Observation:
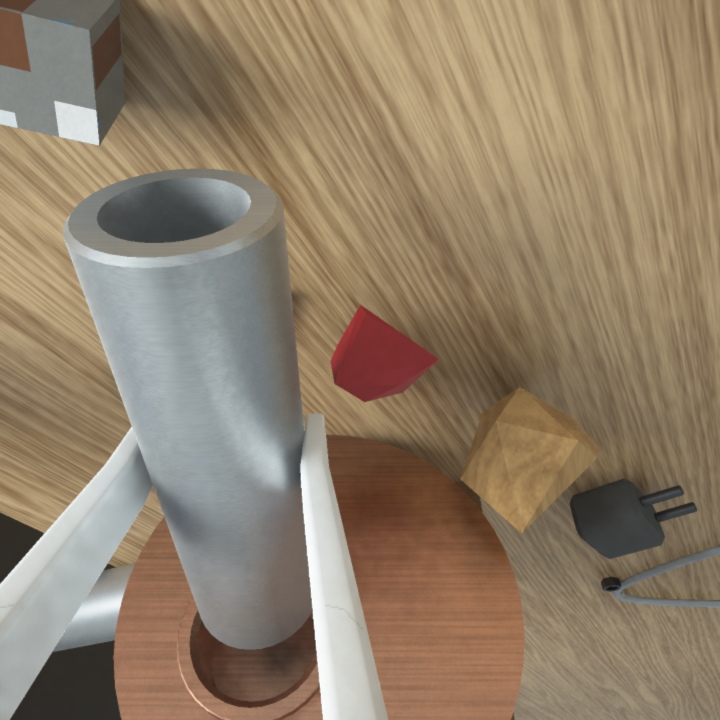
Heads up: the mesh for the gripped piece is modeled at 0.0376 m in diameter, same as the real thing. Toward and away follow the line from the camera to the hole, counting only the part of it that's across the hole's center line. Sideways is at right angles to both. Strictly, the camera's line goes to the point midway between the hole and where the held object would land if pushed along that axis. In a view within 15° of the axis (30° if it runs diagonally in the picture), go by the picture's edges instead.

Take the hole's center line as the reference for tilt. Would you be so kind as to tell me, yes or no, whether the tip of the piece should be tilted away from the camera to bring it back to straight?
Yes

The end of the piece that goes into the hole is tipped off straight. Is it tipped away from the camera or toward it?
toward

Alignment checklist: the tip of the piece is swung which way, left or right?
left

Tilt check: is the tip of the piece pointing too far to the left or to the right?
left

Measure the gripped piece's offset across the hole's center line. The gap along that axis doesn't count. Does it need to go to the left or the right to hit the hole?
left

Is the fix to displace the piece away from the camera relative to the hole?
No
